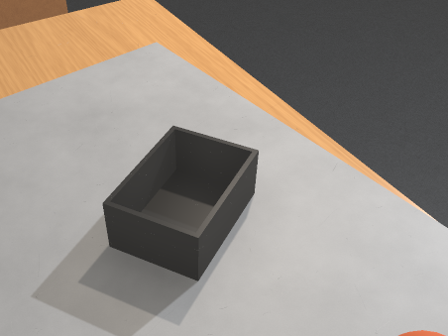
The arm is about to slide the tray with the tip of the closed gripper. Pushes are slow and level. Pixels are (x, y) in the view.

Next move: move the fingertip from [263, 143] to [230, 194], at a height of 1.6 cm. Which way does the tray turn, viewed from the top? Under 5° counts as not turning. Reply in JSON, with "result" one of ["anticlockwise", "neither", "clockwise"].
{"result": "clockwise"}
